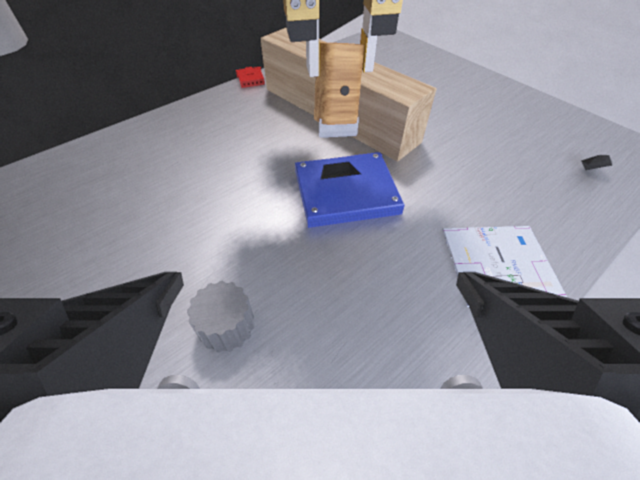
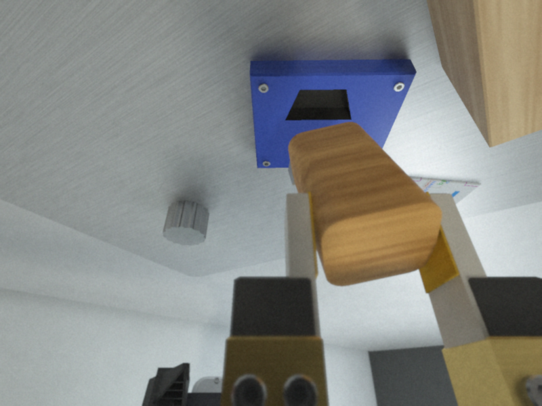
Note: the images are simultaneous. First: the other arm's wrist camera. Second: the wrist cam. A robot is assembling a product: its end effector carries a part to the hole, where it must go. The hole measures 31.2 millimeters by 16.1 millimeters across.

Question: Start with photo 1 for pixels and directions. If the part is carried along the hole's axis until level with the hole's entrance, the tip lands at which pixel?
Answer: (333, 167)

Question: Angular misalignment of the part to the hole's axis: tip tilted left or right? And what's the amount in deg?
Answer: left, 1°

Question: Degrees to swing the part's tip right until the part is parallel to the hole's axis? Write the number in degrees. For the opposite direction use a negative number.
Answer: 1

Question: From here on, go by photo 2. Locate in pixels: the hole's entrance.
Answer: (320, 105)

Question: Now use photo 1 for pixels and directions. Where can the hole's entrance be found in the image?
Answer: (338, 169)

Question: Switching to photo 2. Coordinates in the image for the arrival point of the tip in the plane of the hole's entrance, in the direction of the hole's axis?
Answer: (313, 98)

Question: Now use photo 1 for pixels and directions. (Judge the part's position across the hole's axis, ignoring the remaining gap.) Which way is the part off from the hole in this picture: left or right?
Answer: left

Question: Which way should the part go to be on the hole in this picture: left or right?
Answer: right

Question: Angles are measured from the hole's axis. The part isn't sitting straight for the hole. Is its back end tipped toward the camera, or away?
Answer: Away

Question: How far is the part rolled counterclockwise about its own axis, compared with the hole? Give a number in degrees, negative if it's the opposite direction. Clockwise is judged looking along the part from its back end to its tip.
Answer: 9

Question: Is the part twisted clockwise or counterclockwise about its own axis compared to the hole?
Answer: counterclockwise

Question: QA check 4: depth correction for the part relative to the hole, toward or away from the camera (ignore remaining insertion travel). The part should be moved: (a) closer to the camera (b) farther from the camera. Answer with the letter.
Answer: a

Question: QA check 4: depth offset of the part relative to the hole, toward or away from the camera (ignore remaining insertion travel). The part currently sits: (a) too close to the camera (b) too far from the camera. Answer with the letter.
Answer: b

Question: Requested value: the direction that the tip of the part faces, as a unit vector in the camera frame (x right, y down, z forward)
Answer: [-0.05, 0.86, 0.51]

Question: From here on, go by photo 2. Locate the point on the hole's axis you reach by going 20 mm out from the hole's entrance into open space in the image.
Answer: (325, 137)

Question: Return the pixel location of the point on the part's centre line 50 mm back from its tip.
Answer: (372, 235)

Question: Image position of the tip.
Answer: (320, 145)

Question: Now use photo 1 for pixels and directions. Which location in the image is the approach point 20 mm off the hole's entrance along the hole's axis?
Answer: (339, 147)

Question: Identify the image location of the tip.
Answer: (334, 134)

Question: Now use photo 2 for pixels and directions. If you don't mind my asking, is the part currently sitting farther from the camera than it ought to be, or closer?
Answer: closer

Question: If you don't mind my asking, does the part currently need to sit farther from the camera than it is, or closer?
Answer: farther
